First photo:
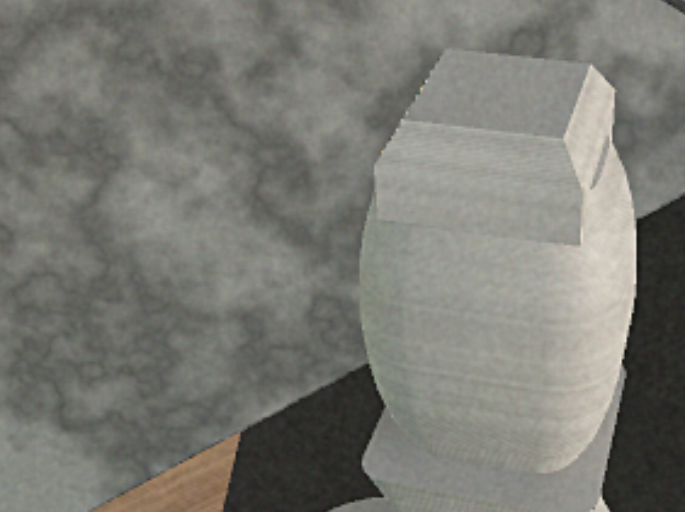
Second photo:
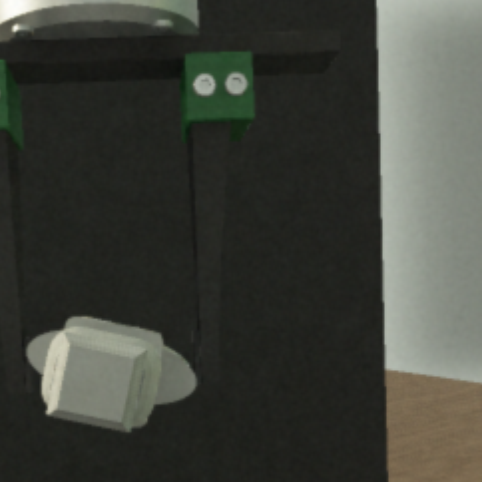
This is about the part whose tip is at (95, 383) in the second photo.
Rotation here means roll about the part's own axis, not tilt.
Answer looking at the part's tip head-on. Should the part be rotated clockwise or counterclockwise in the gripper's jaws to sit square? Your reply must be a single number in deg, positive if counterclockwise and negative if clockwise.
15
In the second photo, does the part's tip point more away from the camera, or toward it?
toward
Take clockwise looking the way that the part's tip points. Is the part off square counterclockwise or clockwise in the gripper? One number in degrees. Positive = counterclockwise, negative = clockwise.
15
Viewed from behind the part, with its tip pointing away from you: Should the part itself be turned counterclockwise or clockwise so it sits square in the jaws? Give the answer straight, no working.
clockwise
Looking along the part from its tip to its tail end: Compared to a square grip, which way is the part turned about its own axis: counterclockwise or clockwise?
clockwise
